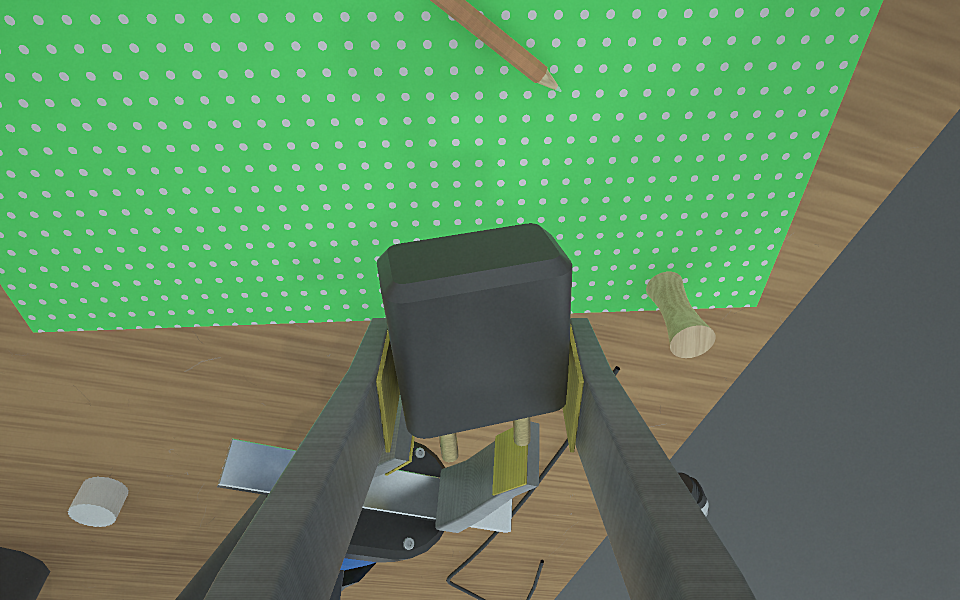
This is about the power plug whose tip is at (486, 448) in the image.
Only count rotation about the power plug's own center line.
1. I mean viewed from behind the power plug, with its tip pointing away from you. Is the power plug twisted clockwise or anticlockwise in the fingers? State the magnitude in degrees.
Anticlockwise, 13 degrees
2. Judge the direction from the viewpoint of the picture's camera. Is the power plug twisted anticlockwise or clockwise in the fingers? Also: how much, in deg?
Anticlockwise, 13 degrees
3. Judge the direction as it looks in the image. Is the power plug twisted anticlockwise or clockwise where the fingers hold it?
Anticlockwise
